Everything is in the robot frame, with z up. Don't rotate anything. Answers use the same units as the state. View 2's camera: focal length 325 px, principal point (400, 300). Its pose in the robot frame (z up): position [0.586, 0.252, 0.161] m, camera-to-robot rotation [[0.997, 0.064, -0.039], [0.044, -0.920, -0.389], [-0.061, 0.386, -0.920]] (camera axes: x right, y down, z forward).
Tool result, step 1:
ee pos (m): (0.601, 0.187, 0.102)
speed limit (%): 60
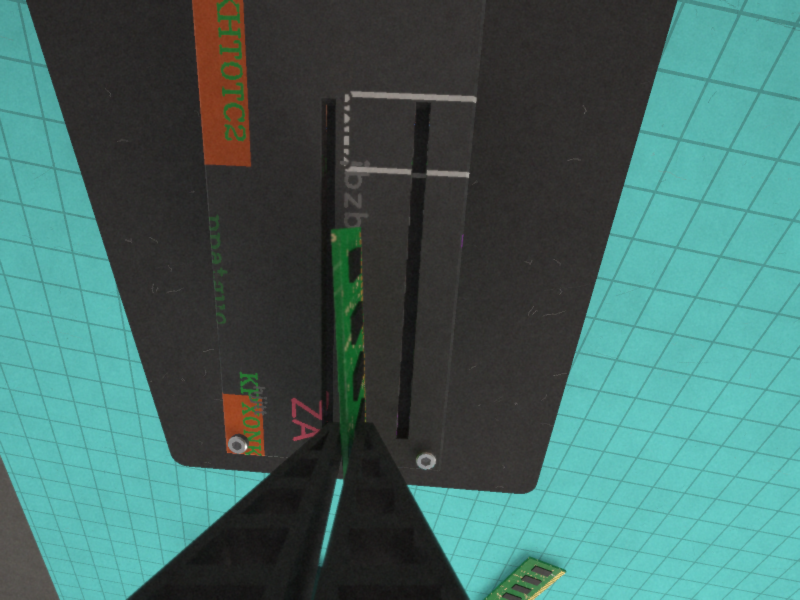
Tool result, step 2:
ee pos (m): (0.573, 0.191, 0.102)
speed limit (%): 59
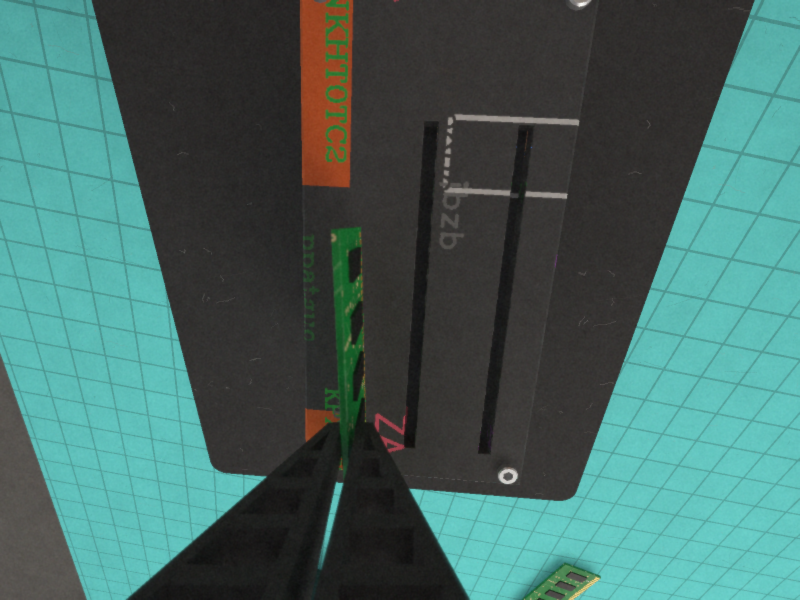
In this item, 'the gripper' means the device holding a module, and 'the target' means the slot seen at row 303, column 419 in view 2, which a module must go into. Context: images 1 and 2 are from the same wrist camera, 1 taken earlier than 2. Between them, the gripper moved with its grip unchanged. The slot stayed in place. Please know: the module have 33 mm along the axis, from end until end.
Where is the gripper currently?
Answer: (0.573, 0.191, 0.102)
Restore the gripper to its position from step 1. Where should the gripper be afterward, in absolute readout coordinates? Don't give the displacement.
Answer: (0.601, 0.187, 0.102)
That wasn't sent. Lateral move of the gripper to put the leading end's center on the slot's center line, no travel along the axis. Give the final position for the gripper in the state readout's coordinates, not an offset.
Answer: (0.589, 0.218, 0.097)
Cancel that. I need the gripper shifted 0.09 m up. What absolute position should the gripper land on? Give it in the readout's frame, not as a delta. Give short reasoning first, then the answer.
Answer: Now at (0.573, 0.191, 0.102)
Move by (0.000, 0.000, 0.090)
x: 0.573 + 0.000 = 0.573
y: 0.191 + 0.000 = 0.191
z: 0.102 + 0.090 = 0.192
Answer: (0.573, 0.191, 0.192)
